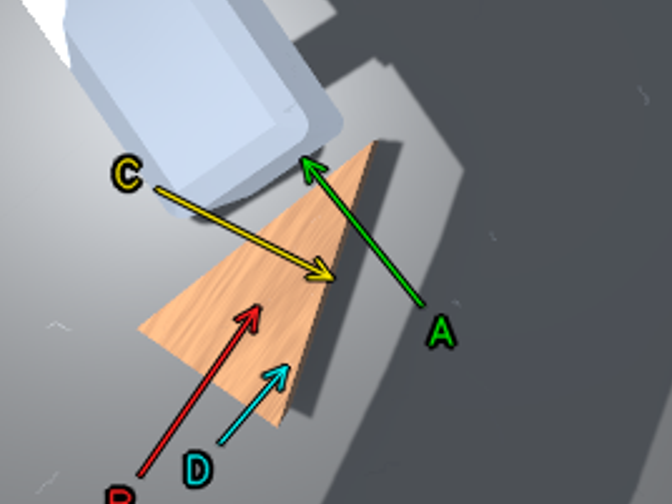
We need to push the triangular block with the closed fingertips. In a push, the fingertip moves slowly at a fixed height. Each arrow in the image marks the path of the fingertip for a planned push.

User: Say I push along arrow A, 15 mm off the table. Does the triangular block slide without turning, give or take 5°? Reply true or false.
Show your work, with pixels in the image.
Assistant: The push goes from [421, 305] to [304, 160].
In the image, it goes mostly up.
The center of mass is at [269, 293].
The push's line passes right of the center of mass.
Pushing up, right of the center of mass, turns it counterclockwise.
Answer: false
